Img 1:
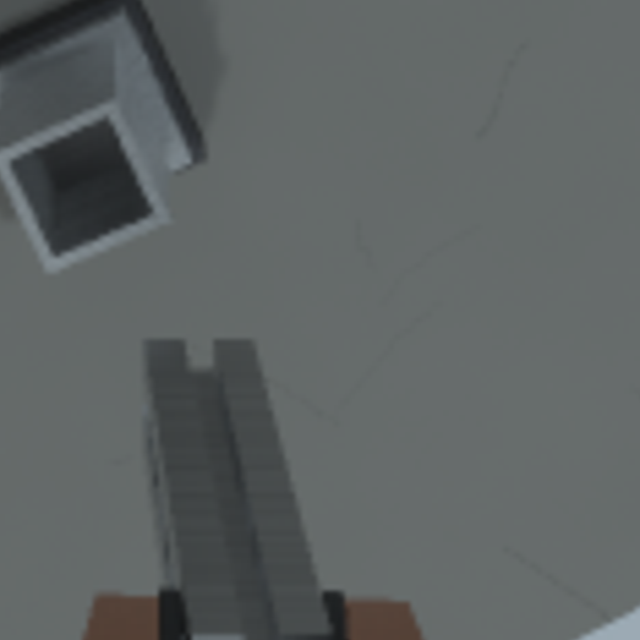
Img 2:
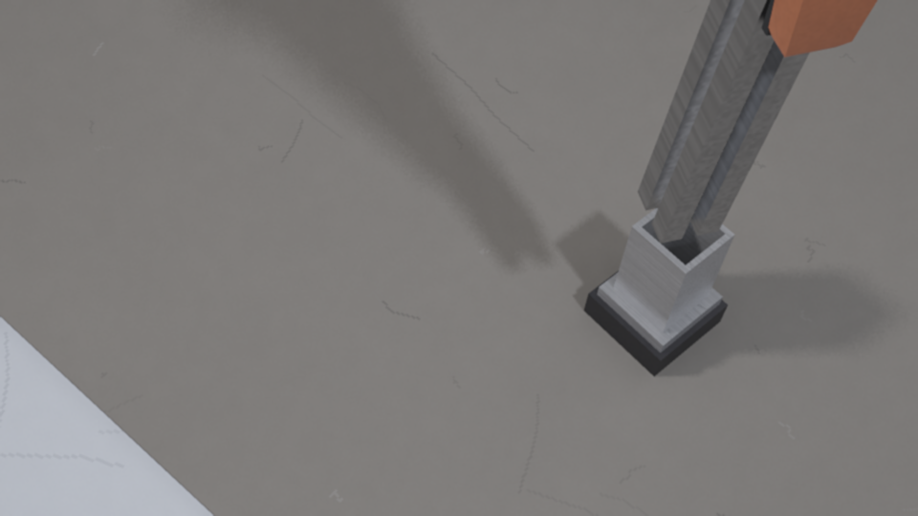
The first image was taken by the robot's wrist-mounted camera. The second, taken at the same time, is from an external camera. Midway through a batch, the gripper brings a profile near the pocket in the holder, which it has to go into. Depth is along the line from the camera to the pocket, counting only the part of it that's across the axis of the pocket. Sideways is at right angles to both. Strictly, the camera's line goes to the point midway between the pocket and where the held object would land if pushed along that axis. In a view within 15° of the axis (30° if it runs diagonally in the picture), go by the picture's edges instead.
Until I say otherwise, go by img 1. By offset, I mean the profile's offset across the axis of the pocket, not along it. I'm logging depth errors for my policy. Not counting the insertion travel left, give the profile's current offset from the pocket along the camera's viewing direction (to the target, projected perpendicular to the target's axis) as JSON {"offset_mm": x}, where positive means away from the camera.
{"offset_mm": 11.4}
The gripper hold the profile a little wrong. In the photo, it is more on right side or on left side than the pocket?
Right side
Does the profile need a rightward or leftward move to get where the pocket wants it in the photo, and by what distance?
Leftward, 10.5 mm
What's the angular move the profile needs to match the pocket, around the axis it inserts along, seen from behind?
25 degrees counterclockwise
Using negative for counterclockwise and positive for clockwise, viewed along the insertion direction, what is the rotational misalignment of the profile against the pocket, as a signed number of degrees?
+25°
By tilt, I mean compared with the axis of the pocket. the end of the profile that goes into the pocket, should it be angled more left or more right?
right
